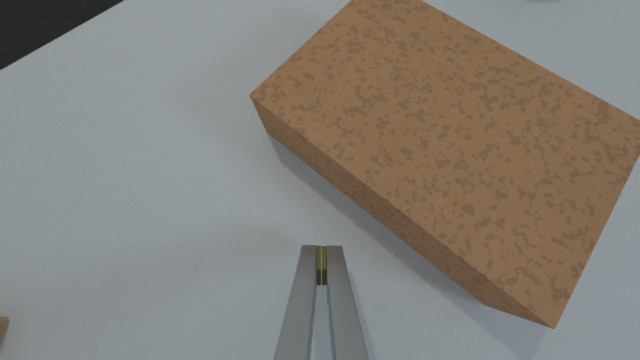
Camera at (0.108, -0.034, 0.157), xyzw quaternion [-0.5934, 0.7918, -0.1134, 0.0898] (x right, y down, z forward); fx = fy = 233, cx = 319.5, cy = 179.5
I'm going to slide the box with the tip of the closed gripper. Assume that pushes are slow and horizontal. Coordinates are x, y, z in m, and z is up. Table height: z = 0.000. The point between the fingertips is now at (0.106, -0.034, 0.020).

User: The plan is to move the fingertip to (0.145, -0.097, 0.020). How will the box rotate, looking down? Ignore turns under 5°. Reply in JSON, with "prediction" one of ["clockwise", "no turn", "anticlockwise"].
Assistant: {"prediction": "no turn"}
